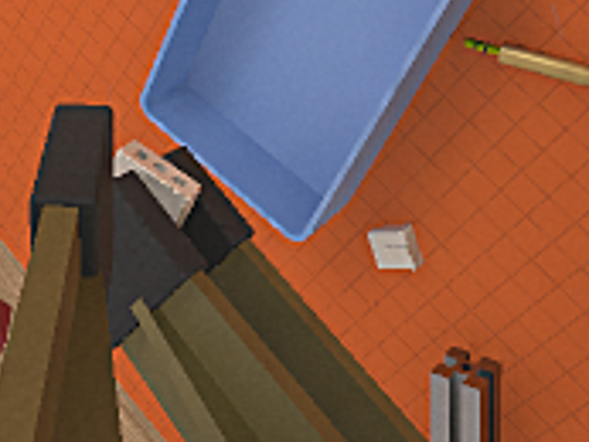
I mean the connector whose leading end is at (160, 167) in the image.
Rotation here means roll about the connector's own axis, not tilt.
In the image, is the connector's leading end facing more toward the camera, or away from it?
Toward

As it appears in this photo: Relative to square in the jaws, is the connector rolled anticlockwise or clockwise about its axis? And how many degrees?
8 degrees anticlockwise

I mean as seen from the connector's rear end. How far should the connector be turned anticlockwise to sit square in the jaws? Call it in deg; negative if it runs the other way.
8

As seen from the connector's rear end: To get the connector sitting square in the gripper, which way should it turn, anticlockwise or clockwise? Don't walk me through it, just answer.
Anticlockwise
